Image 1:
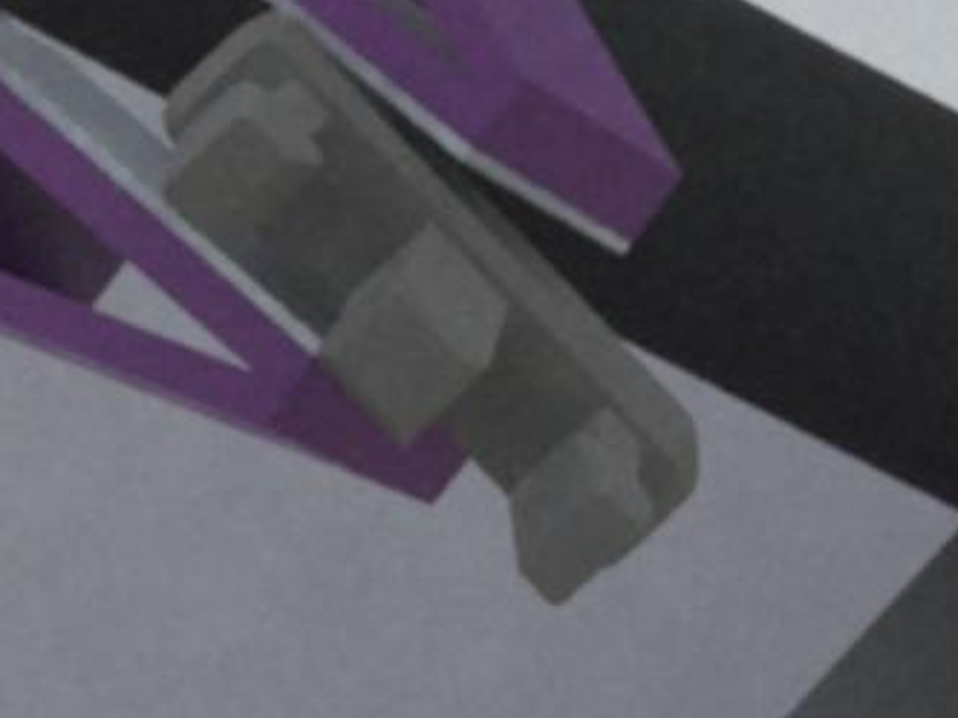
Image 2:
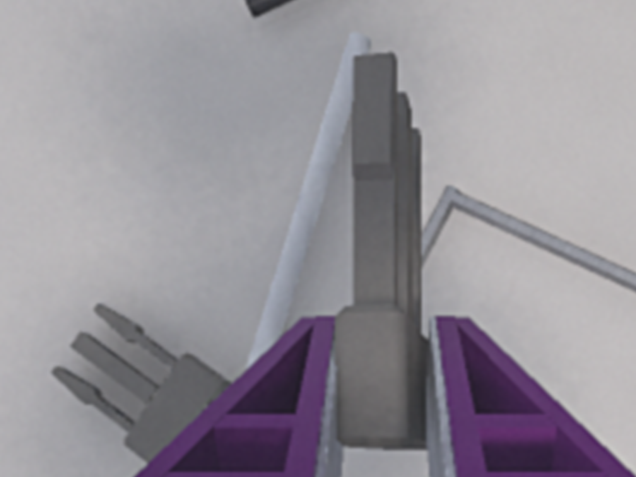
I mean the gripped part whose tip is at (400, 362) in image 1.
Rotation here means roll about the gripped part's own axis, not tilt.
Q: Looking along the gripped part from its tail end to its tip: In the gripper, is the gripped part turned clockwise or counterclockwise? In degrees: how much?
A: Counterclockwise, 10°
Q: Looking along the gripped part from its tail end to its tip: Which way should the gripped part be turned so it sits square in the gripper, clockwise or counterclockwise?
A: Clockwise
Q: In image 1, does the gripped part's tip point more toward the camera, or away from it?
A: Toward
